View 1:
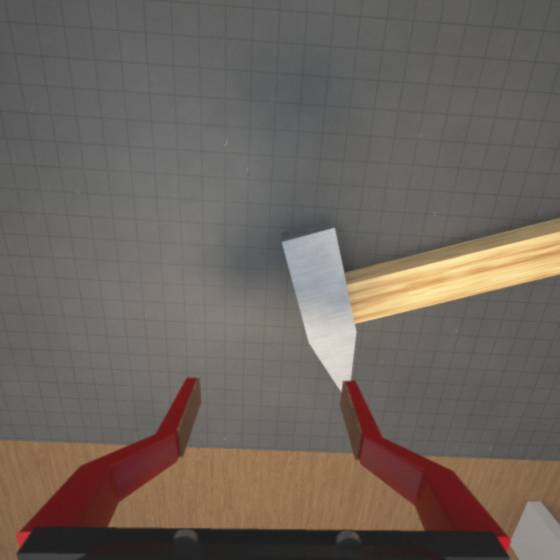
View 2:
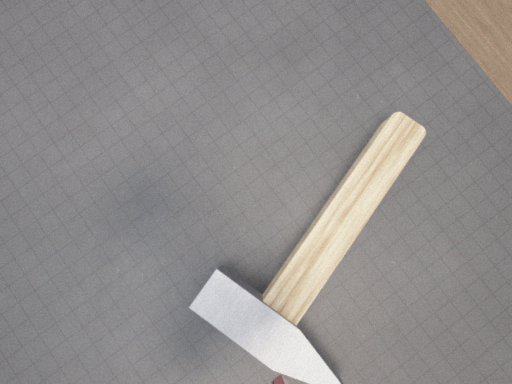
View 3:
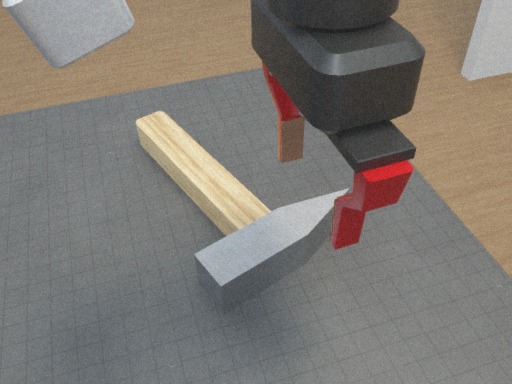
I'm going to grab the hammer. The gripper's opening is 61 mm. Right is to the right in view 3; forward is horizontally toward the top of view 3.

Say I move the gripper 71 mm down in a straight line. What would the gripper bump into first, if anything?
The hammer
